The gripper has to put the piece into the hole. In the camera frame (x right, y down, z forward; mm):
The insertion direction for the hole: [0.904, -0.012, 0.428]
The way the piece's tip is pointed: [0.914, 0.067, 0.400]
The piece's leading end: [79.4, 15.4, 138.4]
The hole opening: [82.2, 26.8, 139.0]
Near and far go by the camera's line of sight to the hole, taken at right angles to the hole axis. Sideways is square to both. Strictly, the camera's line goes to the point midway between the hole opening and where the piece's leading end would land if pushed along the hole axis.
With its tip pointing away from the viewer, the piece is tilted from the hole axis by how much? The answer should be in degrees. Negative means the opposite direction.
-1

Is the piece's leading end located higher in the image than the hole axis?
yes

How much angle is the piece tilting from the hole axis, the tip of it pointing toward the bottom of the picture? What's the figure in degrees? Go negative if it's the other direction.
+5
